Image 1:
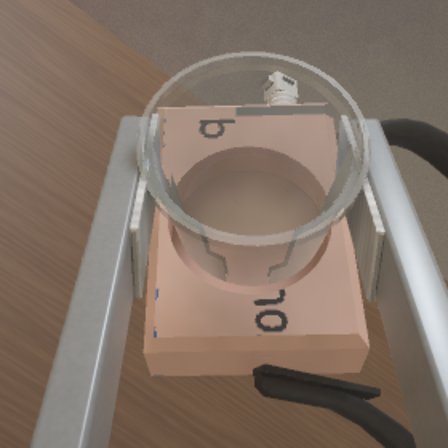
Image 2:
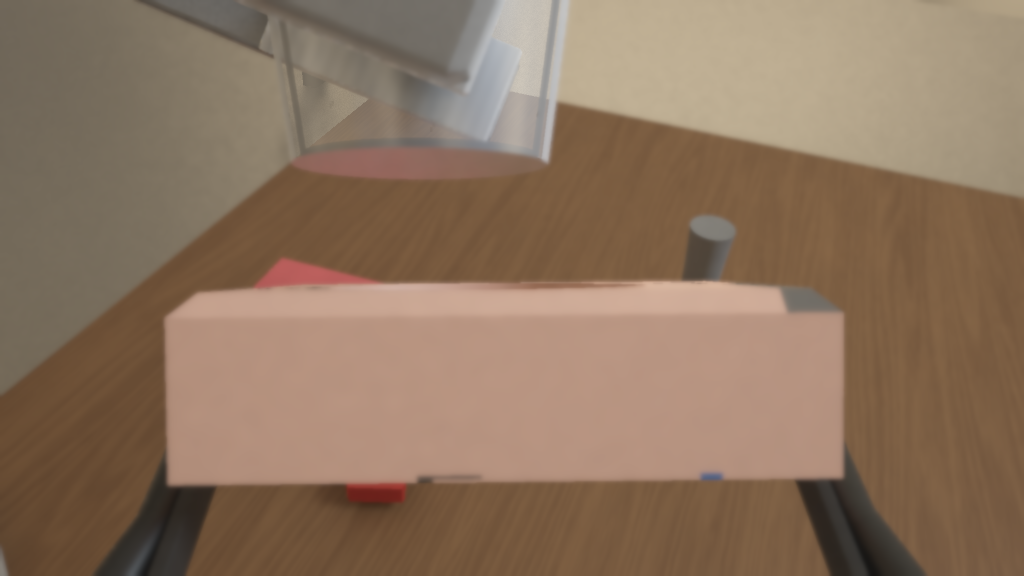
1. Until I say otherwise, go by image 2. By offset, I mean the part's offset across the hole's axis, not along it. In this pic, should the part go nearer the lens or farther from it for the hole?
Nearer
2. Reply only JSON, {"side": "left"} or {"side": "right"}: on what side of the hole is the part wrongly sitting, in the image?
{"side": "left"}
